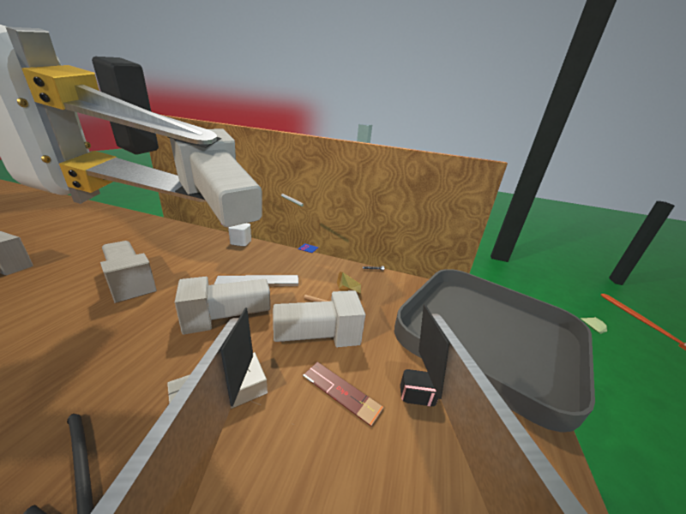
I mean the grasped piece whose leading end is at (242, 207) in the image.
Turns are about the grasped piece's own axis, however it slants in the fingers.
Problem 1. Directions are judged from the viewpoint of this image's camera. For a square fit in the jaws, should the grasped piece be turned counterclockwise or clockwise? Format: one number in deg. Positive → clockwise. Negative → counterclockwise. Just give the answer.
+4
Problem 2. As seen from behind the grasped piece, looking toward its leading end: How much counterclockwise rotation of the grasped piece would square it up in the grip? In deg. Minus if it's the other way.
+4
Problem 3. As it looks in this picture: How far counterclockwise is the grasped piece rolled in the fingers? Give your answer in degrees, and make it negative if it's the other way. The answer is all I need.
+4
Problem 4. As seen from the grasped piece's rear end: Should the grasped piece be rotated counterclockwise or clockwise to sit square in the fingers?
Counterclockwise
